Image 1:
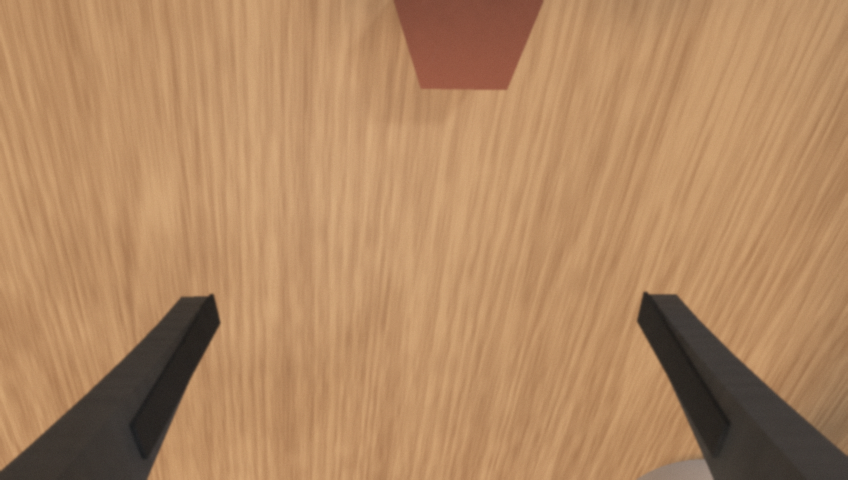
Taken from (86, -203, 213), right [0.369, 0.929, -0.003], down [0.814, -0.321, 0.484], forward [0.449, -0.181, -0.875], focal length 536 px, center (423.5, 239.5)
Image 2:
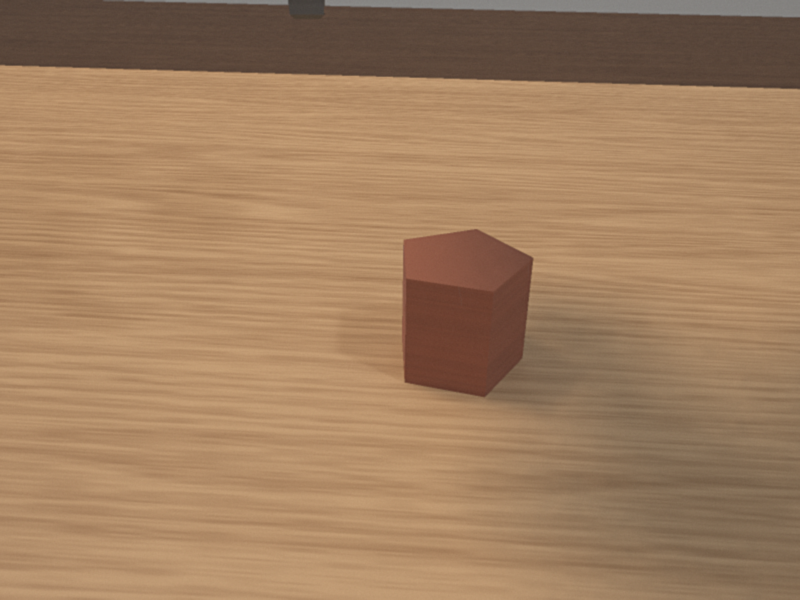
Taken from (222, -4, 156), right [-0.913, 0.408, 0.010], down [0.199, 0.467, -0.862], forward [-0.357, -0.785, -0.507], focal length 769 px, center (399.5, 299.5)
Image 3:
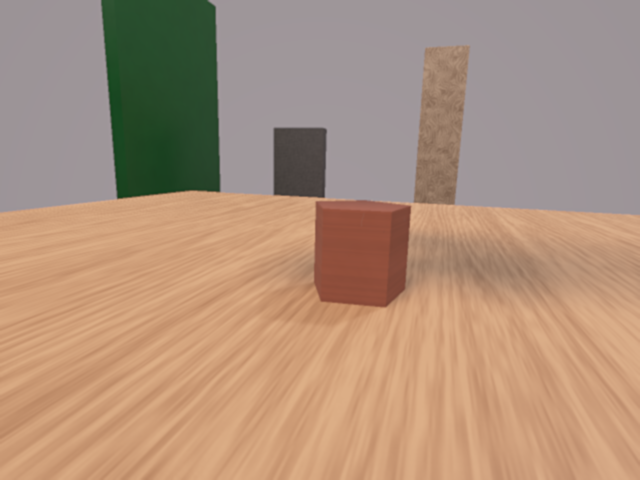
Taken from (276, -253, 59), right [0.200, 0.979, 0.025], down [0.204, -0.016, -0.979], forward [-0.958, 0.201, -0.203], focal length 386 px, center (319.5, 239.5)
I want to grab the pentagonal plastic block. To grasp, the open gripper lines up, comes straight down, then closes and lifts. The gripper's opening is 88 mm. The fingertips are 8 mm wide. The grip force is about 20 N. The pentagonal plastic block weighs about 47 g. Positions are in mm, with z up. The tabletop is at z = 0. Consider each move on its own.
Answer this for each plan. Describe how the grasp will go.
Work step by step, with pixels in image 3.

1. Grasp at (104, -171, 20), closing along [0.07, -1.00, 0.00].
Open fingertips: (325, 247) and (487, 241)
Their height above the table: 20 mm
Way in: a finger hits the pentagonal plastic block at (324, 204).
Answer: A finger hits the pentagonal plastic block on the way in.

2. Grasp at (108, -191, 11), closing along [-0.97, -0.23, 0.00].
Open fingertips: (333, 246) and (439, 295)
Their height above the table: 11 mm
Way in: clear.
The fingers overlap it by 29 mm from their tips.
Width at the pads: 39 mm
Once gripped, the pads press on it about 20° from head-on.
Weight: about 47 g
Center of mass: (359, 248), 10 mm horizontally from the middle of where it's gripped
The pads can hold that.
Answer: It's held firmly, and lifts cleanly.

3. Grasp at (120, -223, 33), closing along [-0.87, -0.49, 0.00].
Open fingertips: (259, 213) and (399, 244)
Their height above the table: 33 mm
Way in: clear.
The fingers overlap it by 8 mm from their tips.
They only catch its edge, so the first finger pushes it aside.
Answer: A finger catches its edge, and pushes it aside.
